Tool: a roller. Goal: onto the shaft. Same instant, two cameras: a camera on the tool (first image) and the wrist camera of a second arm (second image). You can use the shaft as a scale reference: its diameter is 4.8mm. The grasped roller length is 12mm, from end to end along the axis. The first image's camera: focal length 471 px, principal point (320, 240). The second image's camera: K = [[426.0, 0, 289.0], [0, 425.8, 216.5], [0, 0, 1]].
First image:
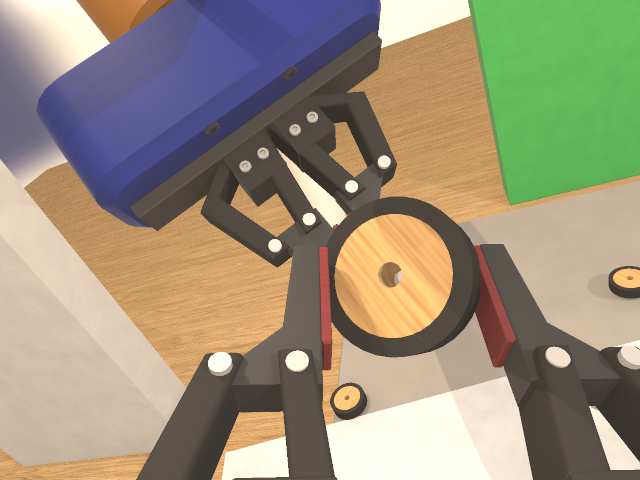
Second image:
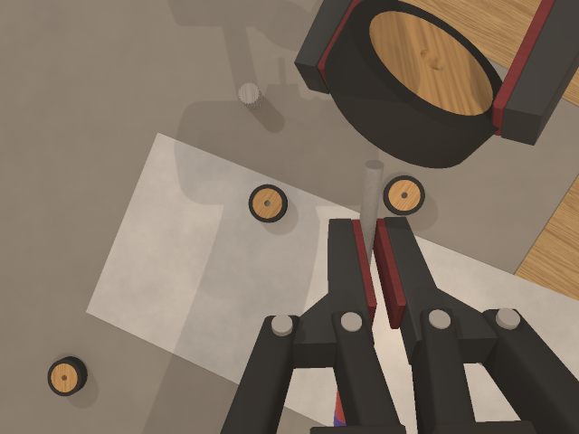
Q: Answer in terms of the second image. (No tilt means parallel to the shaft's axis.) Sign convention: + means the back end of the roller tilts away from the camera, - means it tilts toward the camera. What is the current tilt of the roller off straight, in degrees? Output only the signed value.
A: -13
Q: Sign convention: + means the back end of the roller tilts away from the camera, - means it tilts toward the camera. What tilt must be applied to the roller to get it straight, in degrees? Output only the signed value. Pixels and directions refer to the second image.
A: +13
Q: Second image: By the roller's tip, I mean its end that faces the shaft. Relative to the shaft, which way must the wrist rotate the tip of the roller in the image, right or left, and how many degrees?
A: Right, 27 degrees
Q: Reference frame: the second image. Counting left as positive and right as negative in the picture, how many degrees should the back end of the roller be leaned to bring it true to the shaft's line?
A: 27°
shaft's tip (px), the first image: (405, 276)
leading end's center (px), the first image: (405, 279)
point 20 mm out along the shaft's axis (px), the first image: (420, 269)
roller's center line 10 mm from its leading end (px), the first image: (392, 275)
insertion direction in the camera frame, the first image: [-0.02, 0.17, 0.98]
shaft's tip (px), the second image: (374, 164)
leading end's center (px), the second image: (400, 101)
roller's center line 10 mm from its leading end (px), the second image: (427, 67)
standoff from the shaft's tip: 17 mm
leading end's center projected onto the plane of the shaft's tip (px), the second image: (390, 164)
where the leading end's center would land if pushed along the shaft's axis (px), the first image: (394, 284)
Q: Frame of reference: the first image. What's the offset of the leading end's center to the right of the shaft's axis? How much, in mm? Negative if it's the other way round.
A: -3
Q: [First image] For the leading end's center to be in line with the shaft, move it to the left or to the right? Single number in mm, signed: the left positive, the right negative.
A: -3
